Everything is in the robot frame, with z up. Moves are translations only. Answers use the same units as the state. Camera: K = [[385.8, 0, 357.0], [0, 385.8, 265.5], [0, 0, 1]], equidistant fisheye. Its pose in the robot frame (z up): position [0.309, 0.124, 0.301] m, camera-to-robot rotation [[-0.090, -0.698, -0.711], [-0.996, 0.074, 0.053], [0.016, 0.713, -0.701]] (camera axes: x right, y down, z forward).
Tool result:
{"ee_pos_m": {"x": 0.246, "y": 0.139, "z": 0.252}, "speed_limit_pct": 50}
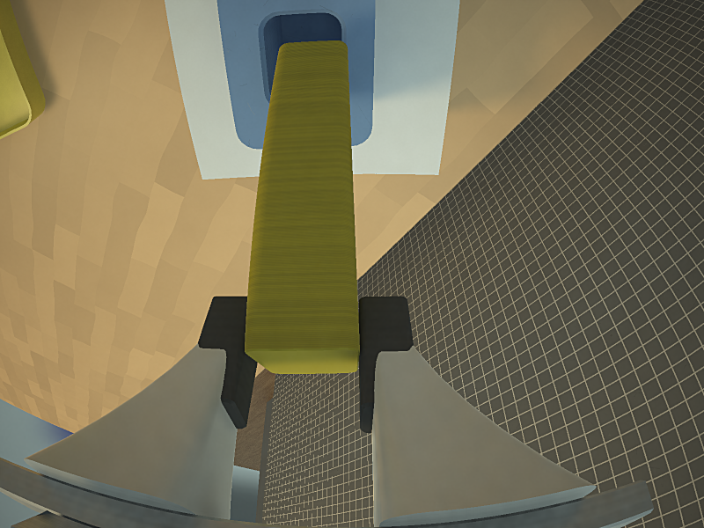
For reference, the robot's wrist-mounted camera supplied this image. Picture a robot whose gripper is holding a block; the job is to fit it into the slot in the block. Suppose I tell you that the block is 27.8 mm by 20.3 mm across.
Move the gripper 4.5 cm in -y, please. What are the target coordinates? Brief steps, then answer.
Now at {"x": 0.246, "y": 0.139, "z": 0.252}
Move by {"x": 0.000, "y": -0.045, "z": 0.000}
x: 0.246 + 0.000 = 0.246
y: 0.139 - 0.045 = 0.094
z: 0.252 + 0.000 = 0.252
Answer: {"x": 0.246, "y": 0.094, "z": 0.252}
